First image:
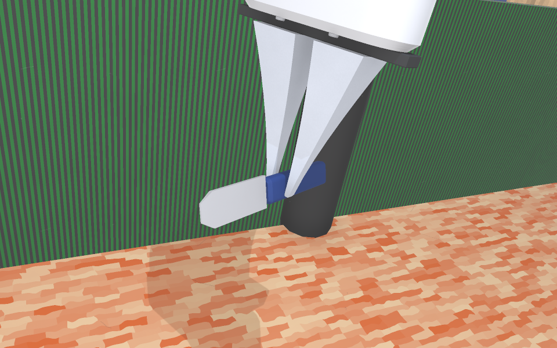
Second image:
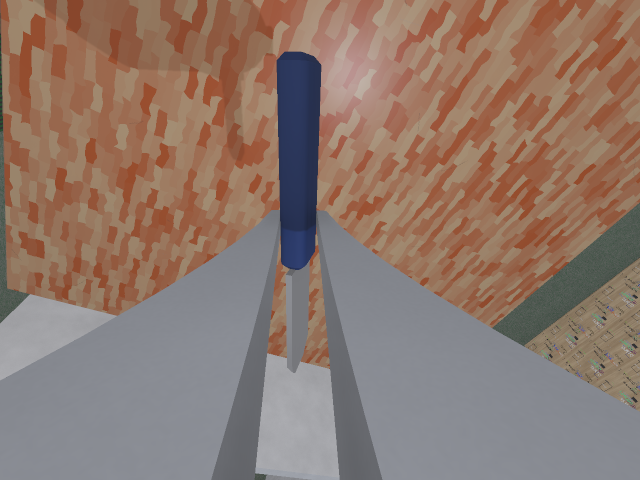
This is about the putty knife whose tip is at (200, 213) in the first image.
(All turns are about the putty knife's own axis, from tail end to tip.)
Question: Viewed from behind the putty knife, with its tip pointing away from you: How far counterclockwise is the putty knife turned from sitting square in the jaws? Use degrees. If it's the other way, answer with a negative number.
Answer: -19
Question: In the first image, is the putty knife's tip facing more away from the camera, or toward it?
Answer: Toward
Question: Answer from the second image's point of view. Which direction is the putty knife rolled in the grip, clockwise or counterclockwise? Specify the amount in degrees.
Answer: 19° clockwise
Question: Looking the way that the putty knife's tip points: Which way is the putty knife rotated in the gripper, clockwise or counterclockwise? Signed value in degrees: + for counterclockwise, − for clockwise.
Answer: -19
